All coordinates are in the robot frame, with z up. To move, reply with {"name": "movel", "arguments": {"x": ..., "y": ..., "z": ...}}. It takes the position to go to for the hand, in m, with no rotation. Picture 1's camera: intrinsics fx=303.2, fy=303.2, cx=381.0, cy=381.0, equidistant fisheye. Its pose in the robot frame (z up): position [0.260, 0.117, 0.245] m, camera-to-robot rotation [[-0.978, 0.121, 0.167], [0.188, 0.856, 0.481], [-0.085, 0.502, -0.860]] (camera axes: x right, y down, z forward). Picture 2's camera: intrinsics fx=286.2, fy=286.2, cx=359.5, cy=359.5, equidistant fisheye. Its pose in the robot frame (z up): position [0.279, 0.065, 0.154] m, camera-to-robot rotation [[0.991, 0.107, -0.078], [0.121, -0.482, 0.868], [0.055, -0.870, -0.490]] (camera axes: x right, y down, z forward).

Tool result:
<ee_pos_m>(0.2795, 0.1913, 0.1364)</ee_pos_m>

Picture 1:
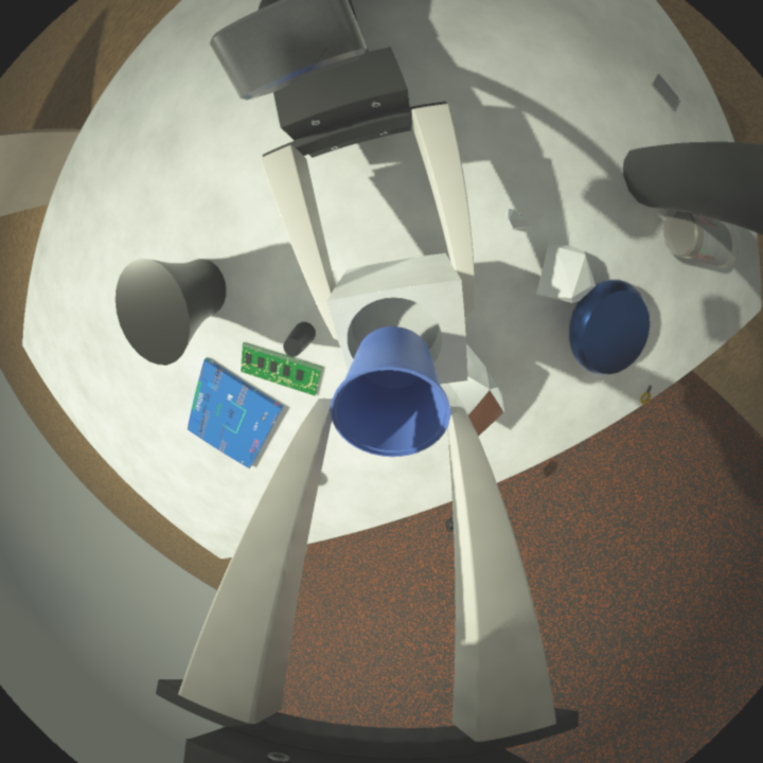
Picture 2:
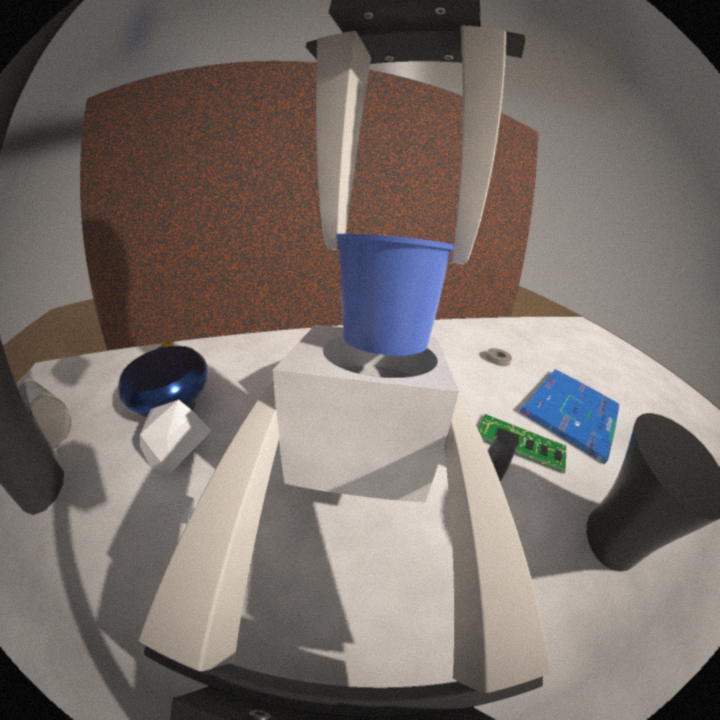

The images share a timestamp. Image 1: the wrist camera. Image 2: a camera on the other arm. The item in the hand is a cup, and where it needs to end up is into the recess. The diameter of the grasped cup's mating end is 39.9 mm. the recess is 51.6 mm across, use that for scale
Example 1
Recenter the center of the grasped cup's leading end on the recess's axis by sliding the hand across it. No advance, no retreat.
{"name": "movel", "arguments": {"x": 0.2778, "y": 0.1828, "z": 0.1374}}
